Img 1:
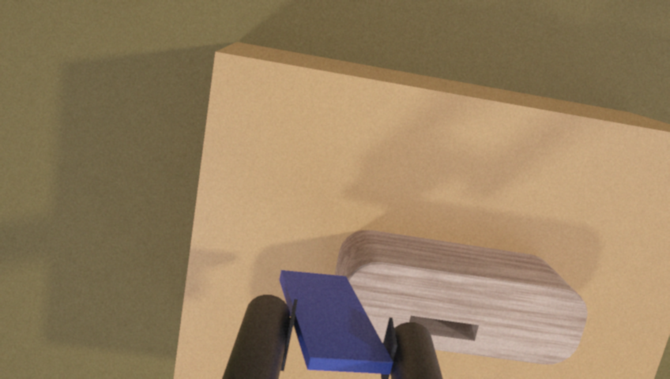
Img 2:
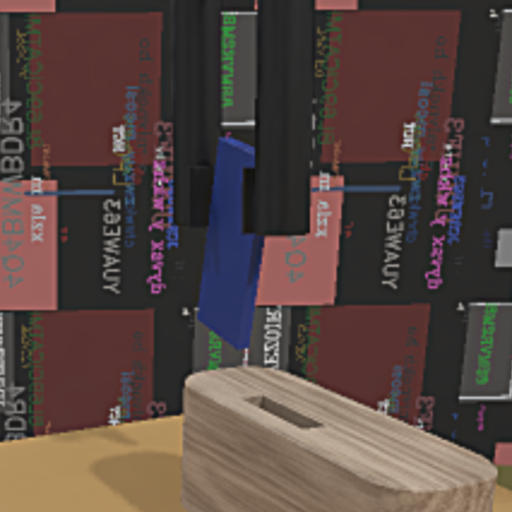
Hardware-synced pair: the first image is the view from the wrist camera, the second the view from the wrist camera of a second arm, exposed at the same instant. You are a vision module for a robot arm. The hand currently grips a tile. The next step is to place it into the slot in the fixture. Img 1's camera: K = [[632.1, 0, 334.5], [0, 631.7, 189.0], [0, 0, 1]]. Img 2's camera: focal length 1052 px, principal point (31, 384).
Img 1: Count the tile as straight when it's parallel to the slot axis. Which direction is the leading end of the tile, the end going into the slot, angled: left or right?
left
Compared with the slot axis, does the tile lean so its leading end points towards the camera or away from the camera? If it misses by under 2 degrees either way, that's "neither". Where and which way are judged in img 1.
Towards
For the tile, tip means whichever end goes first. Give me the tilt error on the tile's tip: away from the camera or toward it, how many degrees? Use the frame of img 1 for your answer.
Toward the camera, 5°
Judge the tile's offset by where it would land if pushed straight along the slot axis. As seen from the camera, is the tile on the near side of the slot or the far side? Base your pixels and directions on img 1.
near
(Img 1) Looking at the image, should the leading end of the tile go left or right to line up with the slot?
Right
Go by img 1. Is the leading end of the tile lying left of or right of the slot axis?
Left
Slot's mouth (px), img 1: (443, 328)
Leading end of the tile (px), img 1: (312, 277)
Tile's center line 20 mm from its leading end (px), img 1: (327, 311)
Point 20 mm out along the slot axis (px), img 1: (459, 363)
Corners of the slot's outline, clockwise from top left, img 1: (410, 315), (479, 324), (474, 341), (406, 331)
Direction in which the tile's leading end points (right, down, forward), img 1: [-0.22, -0.30, 0.93]
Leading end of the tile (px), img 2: (222, 334)
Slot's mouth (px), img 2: (281, 411)
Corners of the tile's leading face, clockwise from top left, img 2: (196, 319), (207, 318), (248, 349), (237, 350)
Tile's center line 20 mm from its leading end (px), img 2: (232, 255)
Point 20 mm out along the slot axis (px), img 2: (288, 315)
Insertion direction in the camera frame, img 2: [0.01, 0.96, 0.29]
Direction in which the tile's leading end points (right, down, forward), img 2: [-0.04, 0.90, 0.44]
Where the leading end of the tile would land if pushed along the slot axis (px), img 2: (221, 354)
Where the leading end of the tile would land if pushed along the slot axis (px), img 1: (312, 270)
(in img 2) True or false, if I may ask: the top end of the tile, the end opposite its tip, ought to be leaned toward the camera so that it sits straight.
False
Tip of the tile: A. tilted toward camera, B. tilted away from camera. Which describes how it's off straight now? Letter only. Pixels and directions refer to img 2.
B
